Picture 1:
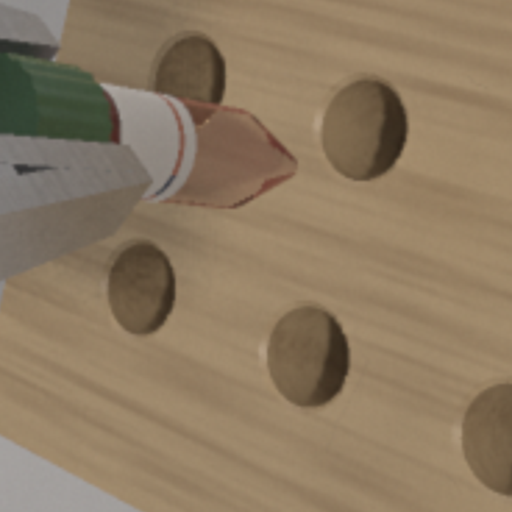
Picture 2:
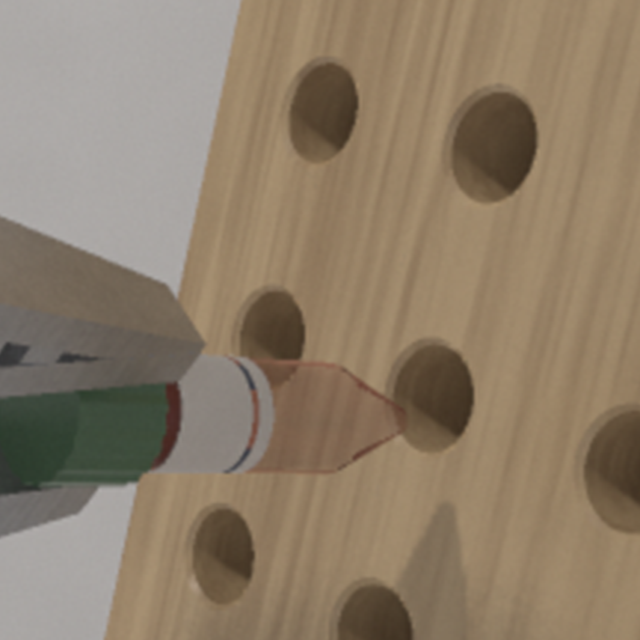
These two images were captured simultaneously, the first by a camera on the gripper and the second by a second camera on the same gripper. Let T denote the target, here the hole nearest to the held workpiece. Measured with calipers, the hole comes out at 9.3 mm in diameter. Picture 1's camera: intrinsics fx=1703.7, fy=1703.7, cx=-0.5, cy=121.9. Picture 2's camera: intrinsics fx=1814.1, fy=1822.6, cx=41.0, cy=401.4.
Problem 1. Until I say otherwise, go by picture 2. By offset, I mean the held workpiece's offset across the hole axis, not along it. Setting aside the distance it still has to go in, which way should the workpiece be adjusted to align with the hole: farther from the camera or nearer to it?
Farther

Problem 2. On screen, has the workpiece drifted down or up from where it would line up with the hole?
Down

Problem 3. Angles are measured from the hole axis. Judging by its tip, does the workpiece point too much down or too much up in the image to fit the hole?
up
